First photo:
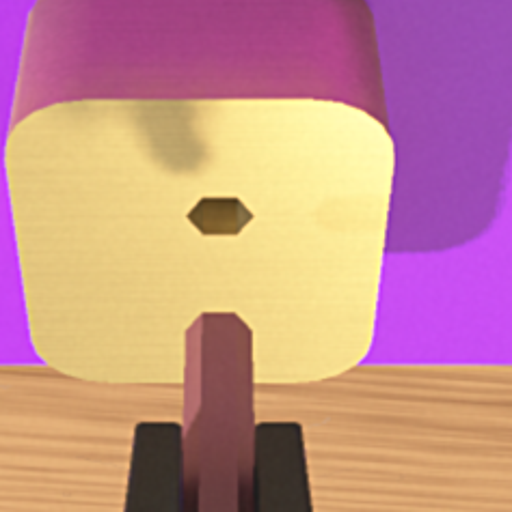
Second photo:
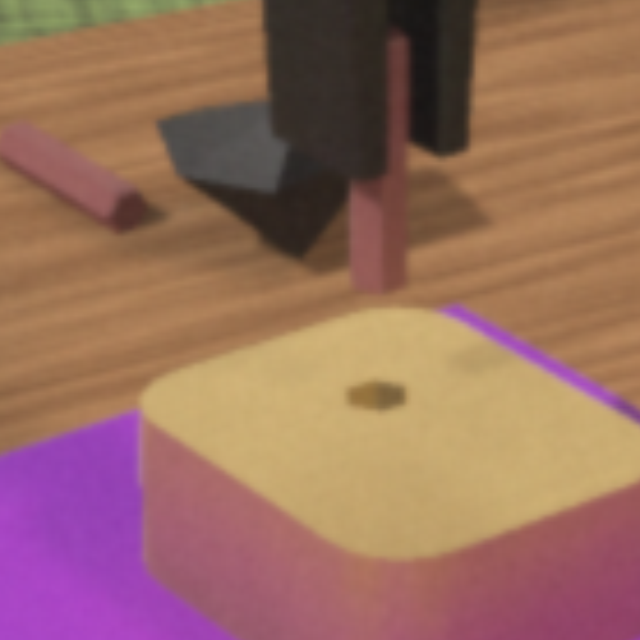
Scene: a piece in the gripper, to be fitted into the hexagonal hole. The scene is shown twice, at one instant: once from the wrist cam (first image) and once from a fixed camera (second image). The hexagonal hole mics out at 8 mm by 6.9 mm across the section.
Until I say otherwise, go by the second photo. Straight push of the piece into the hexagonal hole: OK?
Yes. It's lined up and straight, so push it straight in.
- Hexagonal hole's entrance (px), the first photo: (219, 216)
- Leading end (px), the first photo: (218, 326)
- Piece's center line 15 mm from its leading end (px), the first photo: (218, 462)
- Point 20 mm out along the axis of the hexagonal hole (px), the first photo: (220, 375)
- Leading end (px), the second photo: (378, 284)
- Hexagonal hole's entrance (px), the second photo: (377, 395)
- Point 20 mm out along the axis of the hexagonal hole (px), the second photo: (377, 235)
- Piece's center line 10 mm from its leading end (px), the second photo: (378, 203)
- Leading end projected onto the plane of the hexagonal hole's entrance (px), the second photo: (378, 397)
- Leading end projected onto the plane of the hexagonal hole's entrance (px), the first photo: (218, 218)
